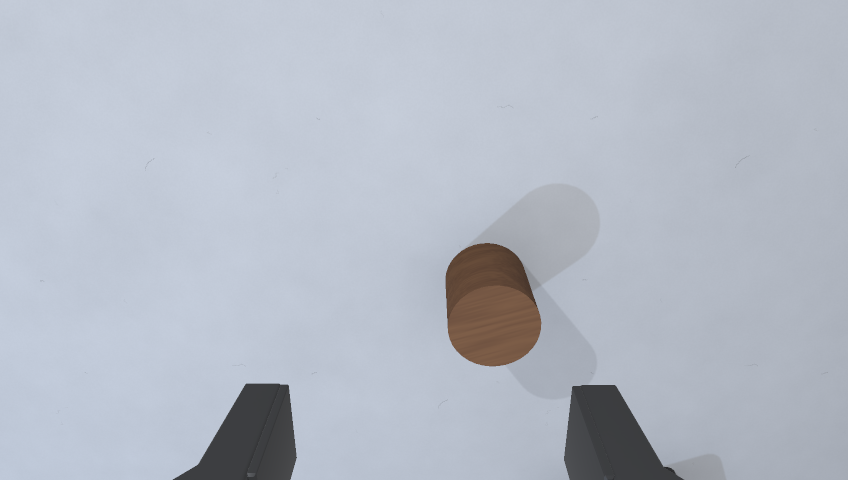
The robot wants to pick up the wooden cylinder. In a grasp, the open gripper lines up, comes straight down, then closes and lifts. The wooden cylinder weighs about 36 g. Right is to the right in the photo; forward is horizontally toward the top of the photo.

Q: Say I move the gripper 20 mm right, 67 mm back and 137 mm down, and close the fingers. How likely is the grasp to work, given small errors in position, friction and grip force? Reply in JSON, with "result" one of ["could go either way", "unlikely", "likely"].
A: {"result": "unlikely"}
